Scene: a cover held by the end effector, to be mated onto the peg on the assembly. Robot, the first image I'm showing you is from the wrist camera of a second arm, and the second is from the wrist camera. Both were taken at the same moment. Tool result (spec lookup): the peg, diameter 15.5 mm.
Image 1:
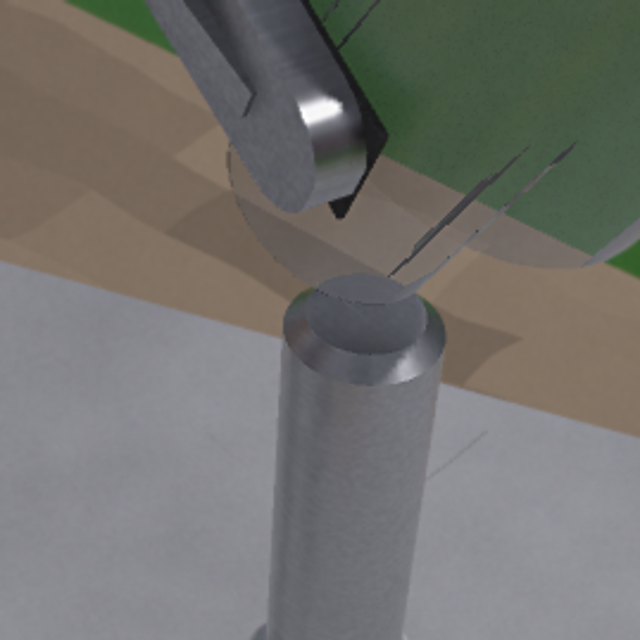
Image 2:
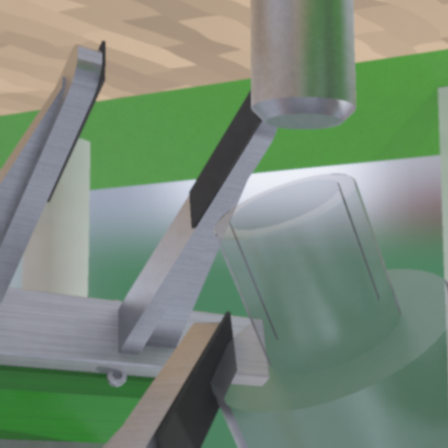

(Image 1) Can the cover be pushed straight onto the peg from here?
Not yet. Swing the cover's tail end 27 degrees left and 13 degrees to the far side, pivoting on its leading end. Shift the cover 3.7 mm right and 0.5 mm to the near side. Then slide it straight on.
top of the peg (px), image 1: (366, 313)
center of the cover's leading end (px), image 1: (335, 198)
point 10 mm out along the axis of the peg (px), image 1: (375, 228)
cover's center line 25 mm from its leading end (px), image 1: (497, 29)
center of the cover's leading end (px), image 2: (284, 203)
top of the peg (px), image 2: (304, 121)
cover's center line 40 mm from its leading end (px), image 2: (369, 427)
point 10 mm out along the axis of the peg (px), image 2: (305, 188)
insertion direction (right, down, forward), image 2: [-0.03, -0.99, 0.11]
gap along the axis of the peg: 12.5 mm
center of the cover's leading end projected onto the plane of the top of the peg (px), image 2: (283, 118)
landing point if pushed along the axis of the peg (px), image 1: (327, 305)
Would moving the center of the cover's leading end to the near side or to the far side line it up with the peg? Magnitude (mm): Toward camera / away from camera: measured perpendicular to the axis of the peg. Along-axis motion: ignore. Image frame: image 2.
far side, 2.2 mm
